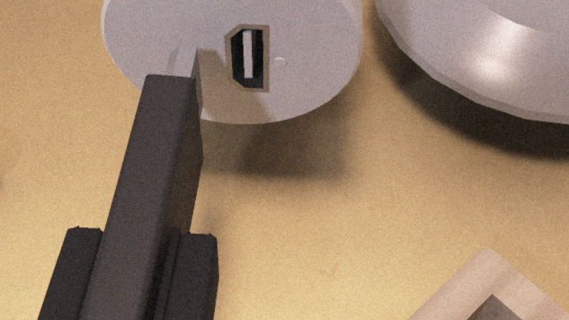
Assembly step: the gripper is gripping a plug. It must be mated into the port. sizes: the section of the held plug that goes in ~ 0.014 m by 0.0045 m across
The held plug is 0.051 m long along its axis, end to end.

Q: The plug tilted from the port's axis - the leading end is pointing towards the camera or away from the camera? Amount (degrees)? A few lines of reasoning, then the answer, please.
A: If it were straight, the plug would be seen about 51° from end-on
It's seen about 50° from end-on
Its tail end leans 51 - 50 = 1° towards the camera, so its leading end points away from the camera
Answer: away, 1°

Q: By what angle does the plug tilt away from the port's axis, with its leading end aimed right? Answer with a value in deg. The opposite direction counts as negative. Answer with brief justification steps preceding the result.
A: Leading end at (186, 74)
30 mm back along its center line: (150, 234)
If it were straight, that would be at (159, 238)
The difference has a component of 9.1 px left
At about 7.25 px/mm, that's 9.1 / 7.25 = 1.3 mm
Its tail end leans asin(1.3 / 30) = 2° that way, so its leading end points right
Answer: 2

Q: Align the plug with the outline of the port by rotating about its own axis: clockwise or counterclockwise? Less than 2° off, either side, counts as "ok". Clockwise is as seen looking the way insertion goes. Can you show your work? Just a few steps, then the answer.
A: Across its leading end, its midline runs from (173, 73) to (200, 75)
Matched to the port, that would run from (173, 73) to (200, 75)
So it's rolled about 0°
Answer: ok
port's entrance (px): (247, 59)
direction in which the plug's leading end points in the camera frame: [0.09, -0.80, 0.59]
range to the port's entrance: 12.3 cm
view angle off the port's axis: 49°
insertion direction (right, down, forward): [0.05, -0.82, 0.57]
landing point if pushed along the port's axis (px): (190, 55)
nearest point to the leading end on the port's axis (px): (245, 78)
